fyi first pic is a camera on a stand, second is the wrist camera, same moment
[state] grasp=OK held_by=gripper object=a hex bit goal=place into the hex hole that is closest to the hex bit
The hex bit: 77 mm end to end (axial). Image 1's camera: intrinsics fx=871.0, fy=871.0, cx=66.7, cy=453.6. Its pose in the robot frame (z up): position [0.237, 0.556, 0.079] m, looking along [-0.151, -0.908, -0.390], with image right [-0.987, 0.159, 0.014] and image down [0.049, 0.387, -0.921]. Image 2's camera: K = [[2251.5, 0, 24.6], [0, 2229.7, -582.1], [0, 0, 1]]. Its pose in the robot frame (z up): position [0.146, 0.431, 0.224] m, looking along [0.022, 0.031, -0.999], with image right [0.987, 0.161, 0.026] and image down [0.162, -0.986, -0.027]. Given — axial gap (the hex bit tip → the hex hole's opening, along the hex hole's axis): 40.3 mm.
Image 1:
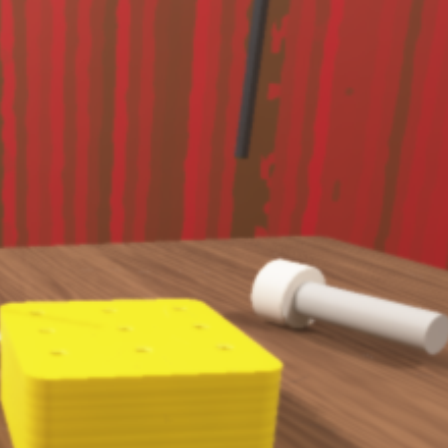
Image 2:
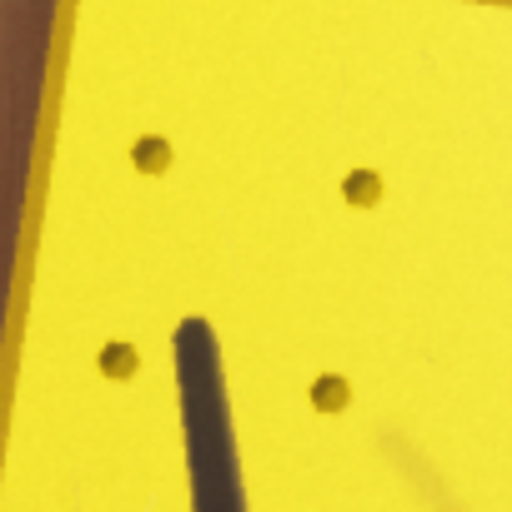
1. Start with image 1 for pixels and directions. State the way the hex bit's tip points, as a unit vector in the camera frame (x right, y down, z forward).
[-0.06, 0.92, 0.38]

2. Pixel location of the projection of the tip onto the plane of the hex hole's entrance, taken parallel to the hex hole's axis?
[224, 346]

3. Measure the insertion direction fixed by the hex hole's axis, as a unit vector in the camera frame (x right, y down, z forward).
[-0.01, 0.92, 0.39]

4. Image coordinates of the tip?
[240, 158]

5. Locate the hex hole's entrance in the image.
[224, 347]

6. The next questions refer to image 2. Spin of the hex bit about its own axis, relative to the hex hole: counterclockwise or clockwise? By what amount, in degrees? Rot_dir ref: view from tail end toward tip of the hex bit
Hard to tell from this view: somewhere between 11° clockwise and 21° counterclockwise. I'd look again from closer, or from another side.

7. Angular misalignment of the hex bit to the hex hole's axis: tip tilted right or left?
right

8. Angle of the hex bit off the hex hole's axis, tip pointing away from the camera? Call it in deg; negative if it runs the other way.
+1

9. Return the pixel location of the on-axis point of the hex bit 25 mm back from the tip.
[217, 493]

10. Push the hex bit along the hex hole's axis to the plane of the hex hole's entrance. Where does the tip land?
[147, 161]

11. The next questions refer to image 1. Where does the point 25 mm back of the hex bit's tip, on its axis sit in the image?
[258, 24]

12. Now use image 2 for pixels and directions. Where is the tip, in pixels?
[194, 336]

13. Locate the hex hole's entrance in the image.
[150, 156]

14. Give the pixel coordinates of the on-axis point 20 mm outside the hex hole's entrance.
[171, 232]

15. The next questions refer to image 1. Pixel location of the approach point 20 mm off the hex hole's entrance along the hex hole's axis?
[232, 257]
